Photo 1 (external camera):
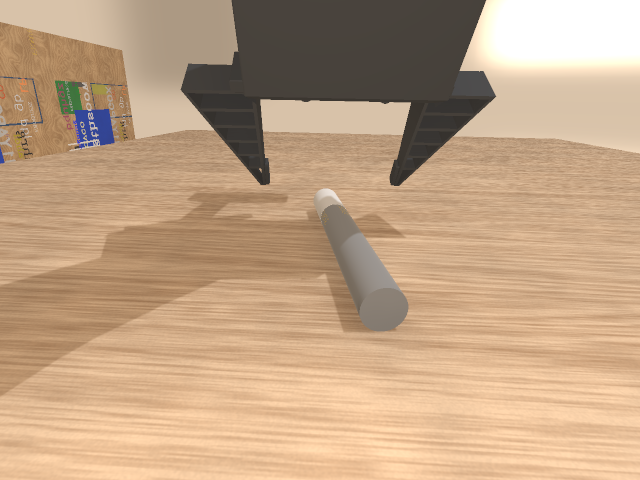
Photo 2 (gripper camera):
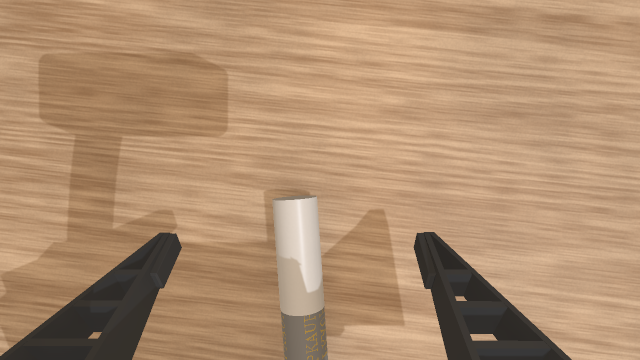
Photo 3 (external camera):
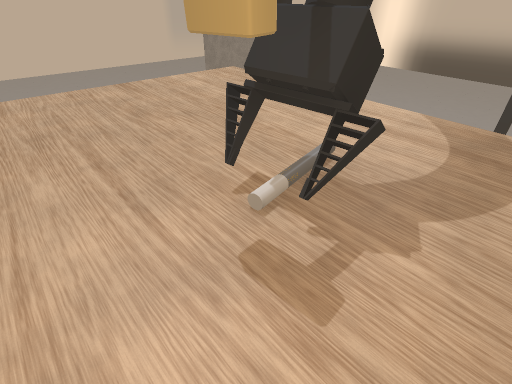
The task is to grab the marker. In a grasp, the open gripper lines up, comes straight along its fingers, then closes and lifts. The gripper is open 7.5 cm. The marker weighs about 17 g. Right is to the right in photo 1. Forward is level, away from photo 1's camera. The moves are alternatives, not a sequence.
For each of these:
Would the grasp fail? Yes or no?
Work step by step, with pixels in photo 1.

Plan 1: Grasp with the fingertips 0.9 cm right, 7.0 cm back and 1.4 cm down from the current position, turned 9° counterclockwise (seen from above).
Open fingertips: (271, 247) and (427, 238)
Their height above the table: 0.9 cm
Way in: clear.
The fingers overlap it by 1.1 cm from their tips.
Width at the pads: 1.5 cm
Once gripped, the pads press on it about 5° from head-on.
Weight: about 17 g
Center of mass: (344, 235)
The pads can hold that.
Answer: No

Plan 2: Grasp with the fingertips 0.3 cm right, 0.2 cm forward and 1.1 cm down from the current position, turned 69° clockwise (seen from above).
Open fingertips: (311, 186) and (364, 214)
Their height above the table: 1.2 cm
Way in: clear.
The fingers overlap it by 0.8 cm from their tips.
They only catch its edge, so the first finger pushes it aside.
Answer: Yes

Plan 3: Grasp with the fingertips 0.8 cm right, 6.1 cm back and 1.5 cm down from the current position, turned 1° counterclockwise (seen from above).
Open fingertips: (271, 238) and (424, 236)
Their height above the table: 0.8 cm
Way in: clear.
The fingers overlap it by 1.2 cm from their tips.
Width at the pads: 1.5 cm
Once gripped, the pads press on it head-on.
Weight: about 17 g
Center of mass: (344, 235)
The pads can hold that.
Answer: No

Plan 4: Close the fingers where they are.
Open fingertips: (269, 180) and (389, 181)
Their height above the table: 2.3 cm
Way in: clear.
Between the pads: nothing. They close 0.6 cm short of it.
Answer: Yes

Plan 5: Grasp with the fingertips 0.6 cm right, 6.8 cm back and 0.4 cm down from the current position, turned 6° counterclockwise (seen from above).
Open fingertips: (264, 223) and (424, 218)
Their height above the table: 1.9 cm
Way in: clear.
Between the pads: nothing. They close 0.1 cm short of it.
Answer: Yes
